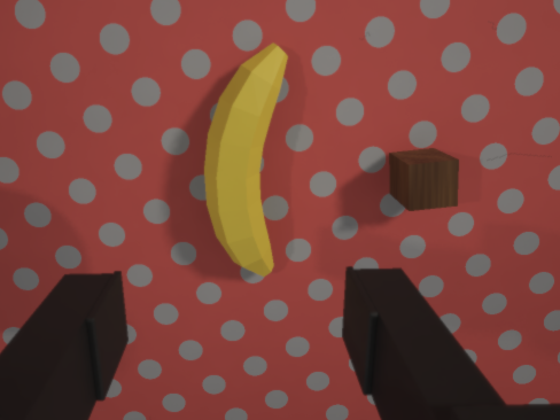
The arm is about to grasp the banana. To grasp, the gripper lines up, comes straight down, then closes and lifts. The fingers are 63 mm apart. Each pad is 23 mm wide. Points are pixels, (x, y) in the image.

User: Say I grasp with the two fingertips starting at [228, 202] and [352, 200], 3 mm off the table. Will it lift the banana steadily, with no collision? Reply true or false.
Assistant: false
